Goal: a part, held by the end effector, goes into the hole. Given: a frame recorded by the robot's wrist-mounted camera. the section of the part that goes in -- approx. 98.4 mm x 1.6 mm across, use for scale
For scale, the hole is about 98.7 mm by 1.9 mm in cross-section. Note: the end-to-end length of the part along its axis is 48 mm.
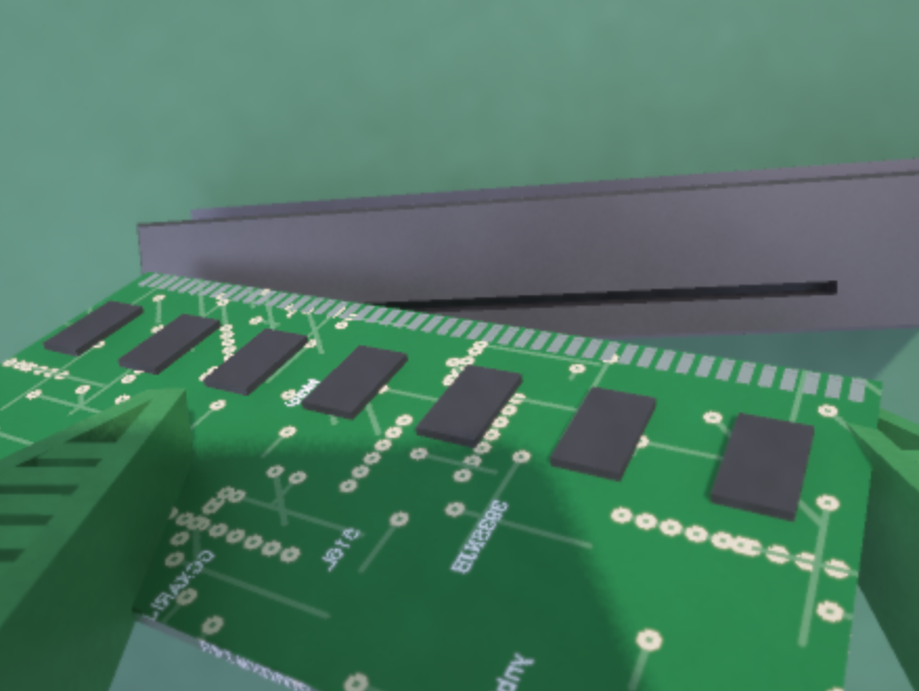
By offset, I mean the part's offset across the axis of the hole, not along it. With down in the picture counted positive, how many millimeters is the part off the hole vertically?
-1 mm
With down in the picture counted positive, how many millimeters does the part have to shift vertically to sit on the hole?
1 mm
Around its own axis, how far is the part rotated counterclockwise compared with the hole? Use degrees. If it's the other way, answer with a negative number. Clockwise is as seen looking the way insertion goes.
-4
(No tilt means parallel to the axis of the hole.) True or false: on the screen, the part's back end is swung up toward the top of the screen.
False
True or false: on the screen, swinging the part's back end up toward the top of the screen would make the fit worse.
False
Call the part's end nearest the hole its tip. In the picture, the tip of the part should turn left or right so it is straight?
left
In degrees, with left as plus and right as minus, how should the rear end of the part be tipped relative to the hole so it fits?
-19°
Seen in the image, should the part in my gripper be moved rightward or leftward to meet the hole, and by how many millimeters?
Rightward, 3 mm
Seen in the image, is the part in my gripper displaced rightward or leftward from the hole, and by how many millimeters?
Leftward, 3 mm
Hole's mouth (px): (484, 303)
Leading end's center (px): (433, 319)
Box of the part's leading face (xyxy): [161, 272, 853, 389]
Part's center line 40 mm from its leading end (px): (212, 551)
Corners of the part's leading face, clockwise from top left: (161, 272), (853, 376), (851, 389), (164, 282)
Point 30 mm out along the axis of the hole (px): (449, 338)
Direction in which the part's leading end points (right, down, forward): [0.46, -0.46, 0.76]
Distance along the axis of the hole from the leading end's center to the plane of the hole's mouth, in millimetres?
Unclear from nearly end-on: roughly 13 to 26 mm. A look from the side would settle it.
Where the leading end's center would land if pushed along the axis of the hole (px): (462, 296)
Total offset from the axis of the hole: 3 mm
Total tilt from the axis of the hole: 30°
